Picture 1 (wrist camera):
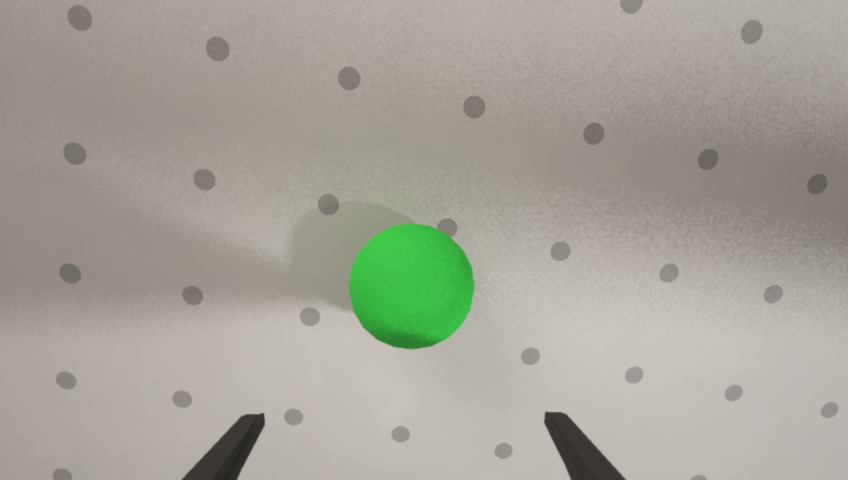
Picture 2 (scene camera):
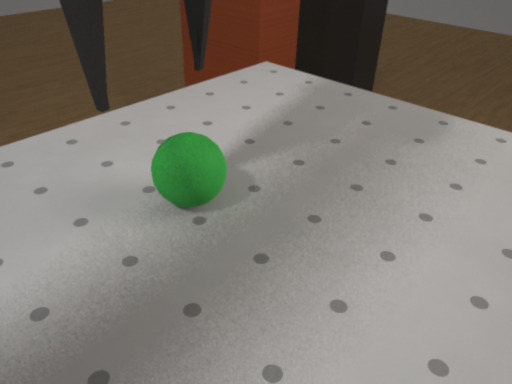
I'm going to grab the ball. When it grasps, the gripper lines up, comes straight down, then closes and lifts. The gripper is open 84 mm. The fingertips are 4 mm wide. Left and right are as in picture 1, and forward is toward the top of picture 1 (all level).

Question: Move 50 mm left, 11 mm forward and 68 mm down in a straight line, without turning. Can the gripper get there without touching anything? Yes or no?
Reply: No
